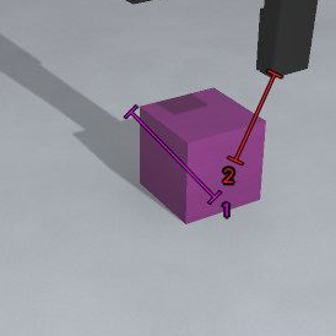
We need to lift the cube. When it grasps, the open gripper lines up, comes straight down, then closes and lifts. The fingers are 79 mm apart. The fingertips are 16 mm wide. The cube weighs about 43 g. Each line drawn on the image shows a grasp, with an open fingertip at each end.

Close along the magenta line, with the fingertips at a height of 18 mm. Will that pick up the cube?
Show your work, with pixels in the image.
Open fingertips: [130, 111] and [214, 197]
Way in: clear.
The fingers overlap it by 18 mm from their tips.
Width at the pads: 36 mm
Once gripped, the pads press on it head-on.
Weight: about 43 g
Center of mass: [200, 153], 12 mm horizontally from the middle of where it's gripped
The pads can hold that.
Answer: Yes
